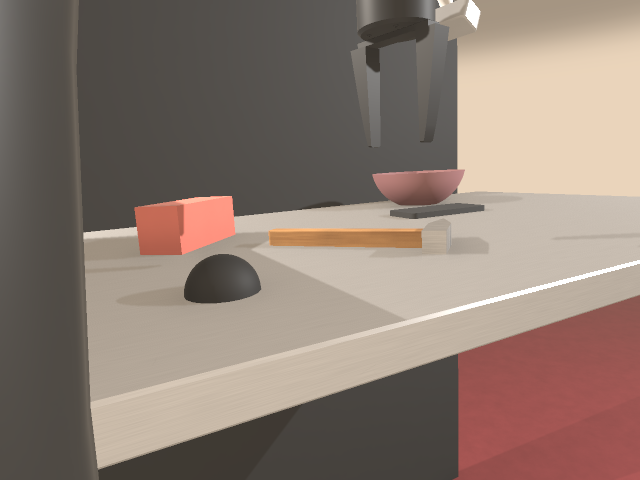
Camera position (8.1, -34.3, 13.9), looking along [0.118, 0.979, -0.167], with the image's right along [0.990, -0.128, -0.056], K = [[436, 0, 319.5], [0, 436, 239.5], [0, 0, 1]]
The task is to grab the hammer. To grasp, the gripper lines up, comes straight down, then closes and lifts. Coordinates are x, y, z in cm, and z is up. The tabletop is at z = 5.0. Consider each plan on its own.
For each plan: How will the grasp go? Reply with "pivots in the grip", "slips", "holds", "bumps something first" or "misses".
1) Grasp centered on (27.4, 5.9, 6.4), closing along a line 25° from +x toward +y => bumps something first
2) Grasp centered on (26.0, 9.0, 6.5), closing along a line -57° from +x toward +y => holds
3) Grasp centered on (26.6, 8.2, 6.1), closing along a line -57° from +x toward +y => holds
